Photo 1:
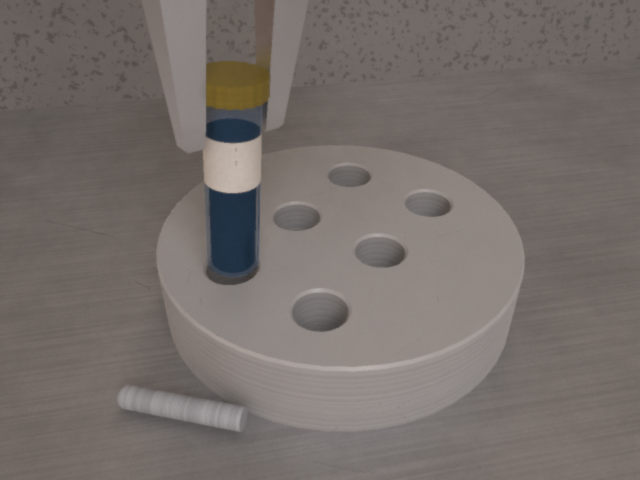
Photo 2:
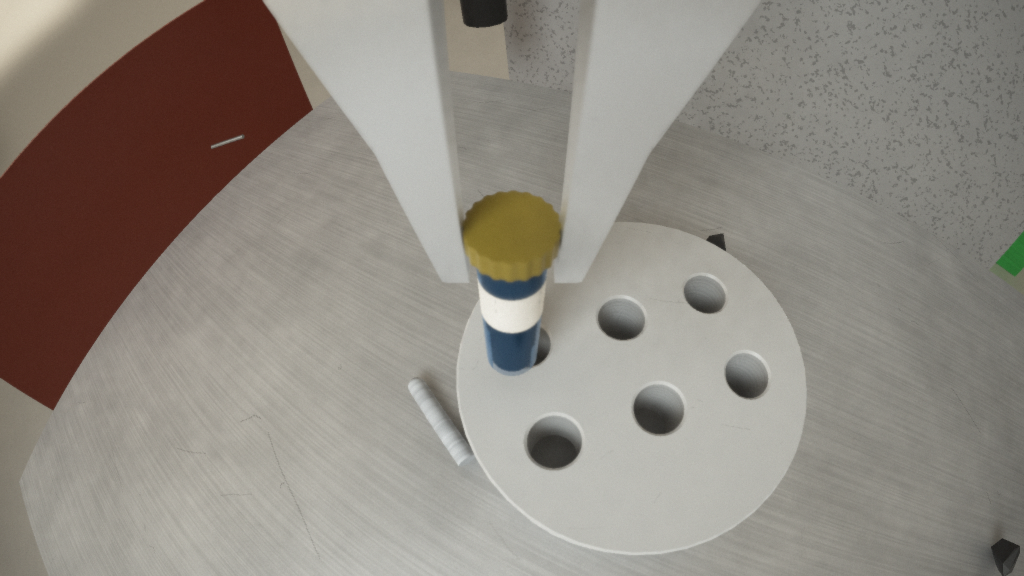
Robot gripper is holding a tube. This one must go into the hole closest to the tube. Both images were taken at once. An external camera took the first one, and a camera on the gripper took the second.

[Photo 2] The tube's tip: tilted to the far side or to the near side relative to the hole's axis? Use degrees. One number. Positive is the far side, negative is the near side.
+1

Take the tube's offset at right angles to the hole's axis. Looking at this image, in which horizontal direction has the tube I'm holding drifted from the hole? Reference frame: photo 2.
To the left.

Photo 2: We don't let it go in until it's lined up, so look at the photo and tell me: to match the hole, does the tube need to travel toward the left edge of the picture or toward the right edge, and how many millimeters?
Toward the right edge, 5.7 mm

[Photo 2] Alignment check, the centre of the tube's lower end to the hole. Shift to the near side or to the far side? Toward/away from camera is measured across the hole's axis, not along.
far side

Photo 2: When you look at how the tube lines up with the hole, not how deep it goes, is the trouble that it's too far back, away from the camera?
No

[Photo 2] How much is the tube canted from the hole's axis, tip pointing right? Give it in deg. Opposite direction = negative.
-5

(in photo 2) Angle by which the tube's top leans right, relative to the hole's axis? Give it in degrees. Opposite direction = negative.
+5
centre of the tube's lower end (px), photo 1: (233, 263)
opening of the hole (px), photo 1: (232, 266)
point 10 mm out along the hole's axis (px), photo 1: (229, 244)
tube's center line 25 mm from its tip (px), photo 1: (232, 201)
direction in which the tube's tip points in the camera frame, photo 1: [-0.07, 0.82, 0.56]
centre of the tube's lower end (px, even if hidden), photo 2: (511, 354)
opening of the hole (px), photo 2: (525, 343)
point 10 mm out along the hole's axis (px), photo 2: (524, 331)
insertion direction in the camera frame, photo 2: [0.09, 0.56, 0.82]
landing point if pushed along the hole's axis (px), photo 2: (514, 364)
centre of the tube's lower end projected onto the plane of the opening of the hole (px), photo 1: (235, 283)
